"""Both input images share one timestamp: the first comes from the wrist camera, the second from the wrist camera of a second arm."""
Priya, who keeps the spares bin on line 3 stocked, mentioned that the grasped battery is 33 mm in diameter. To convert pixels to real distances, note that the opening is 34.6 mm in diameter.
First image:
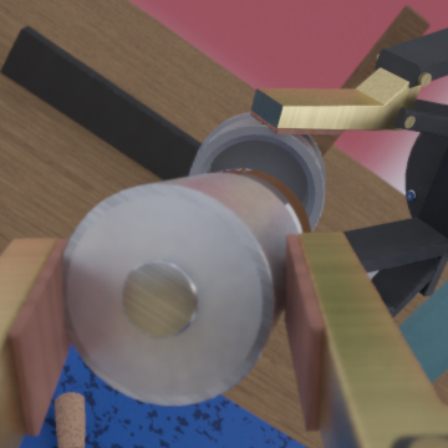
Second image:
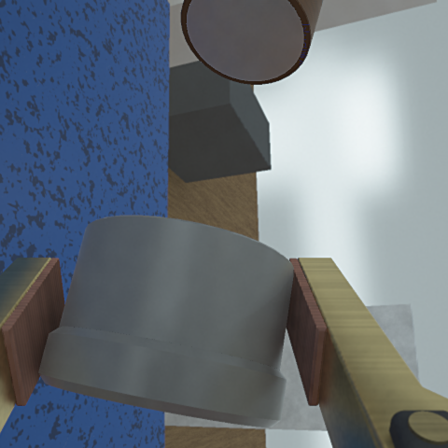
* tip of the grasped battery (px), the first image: (241, 238)
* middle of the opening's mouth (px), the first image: (254, 194)
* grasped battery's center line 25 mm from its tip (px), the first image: (217, 256)
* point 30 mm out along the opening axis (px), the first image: (248, 217)
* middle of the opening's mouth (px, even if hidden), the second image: (189, 254)
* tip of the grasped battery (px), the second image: (243, 35)
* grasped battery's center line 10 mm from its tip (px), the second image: (253, 7)
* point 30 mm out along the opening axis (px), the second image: (215, 130)
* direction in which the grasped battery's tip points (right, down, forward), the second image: [-0.28, 0.87, -0.40]
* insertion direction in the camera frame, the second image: [-0.19, 0.95, -0.26]
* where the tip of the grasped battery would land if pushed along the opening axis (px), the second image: (199, 256)
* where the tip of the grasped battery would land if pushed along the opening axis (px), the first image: (254, 187)
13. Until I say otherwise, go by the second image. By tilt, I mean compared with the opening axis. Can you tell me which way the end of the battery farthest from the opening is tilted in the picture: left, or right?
Right
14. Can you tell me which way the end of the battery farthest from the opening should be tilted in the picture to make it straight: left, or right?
Left
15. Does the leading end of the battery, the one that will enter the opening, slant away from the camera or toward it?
toward
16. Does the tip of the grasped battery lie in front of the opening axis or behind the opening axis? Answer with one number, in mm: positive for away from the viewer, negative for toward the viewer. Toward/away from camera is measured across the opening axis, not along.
0
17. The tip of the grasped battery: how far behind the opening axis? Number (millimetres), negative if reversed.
0
